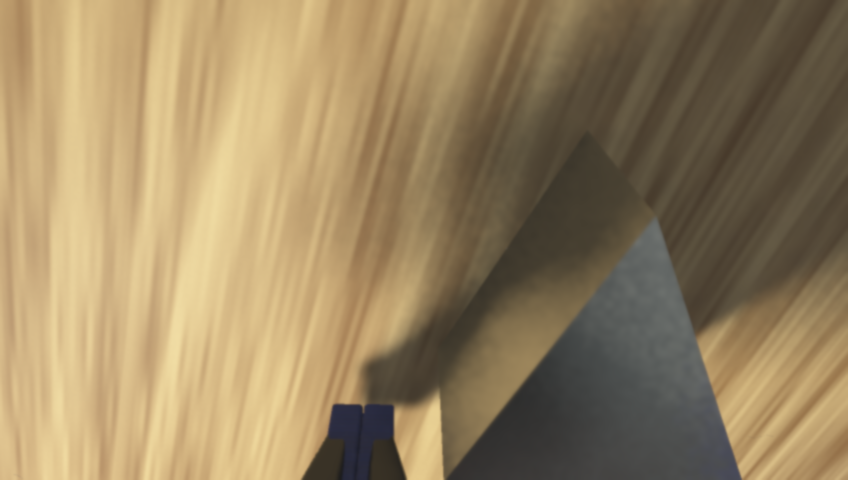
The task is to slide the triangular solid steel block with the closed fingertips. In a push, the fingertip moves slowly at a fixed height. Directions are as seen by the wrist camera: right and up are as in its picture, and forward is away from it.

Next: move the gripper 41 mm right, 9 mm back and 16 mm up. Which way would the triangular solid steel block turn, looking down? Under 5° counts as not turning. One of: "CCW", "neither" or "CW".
neither

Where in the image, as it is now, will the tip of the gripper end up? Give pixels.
(549, 362)

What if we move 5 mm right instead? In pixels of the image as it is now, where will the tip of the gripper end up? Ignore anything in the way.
(384, 425)
